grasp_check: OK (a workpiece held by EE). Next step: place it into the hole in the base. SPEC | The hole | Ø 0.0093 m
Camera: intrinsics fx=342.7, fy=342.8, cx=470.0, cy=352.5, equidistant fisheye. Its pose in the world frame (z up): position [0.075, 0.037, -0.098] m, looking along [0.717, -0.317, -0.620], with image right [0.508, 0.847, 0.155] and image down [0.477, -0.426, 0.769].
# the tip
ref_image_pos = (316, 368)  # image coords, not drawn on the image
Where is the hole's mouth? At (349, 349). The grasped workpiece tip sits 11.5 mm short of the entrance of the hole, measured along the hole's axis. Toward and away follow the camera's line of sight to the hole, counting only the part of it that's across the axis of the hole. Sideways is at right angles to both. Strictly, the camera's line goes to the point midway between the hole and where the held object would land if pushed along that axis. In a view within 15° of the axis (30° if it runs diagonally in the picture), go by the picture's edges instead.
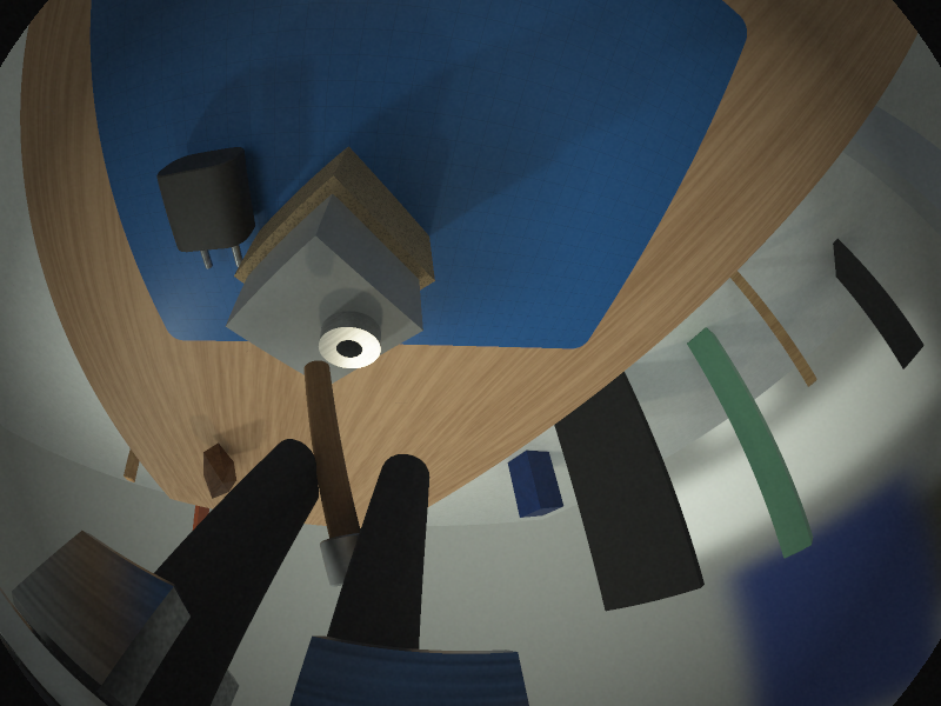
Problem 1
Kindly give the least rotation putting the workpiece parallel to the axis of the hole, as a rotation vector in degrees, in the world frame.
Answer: [6, -10, 0]

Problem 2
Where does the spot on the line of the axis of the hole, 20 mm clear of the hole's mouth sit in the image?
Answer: (345, 398)

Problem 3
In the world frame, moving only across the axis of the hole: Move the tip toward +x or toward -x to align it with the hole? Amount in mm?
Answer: 9.4 mm +x

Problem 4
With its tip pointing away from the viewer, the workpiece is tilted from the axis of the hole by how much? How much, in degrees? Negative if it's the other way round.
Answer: -1

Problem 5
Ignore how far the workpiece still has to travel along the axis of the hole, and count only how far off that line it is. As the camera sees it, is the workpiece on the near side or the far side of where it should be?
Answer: the near side

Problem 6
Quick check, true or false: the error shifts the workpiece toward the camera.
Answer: True

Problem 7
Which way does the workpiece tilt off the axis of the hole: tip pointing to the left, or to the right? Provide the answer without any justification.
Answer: Left

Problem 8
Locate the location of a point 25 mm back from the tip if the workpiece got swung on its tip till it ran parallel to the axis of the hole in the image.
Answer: (308, 440)

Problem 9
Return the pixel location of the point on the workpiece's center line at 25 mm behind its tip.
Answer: (326, 441)

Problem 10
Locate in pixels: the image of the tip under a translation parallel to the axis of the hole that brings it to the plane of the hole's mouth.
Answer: (321, 341)

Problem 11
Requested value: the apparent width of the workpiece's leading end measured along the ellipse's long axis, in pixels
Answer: 26

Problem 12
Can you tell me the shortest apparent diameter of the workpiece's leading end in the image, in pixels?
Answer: 15

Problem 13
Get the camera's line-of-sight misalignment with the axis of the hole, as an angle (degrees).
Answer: 50

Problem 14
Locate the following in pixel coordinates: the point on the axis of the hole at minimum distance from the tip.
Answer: (347, 376)
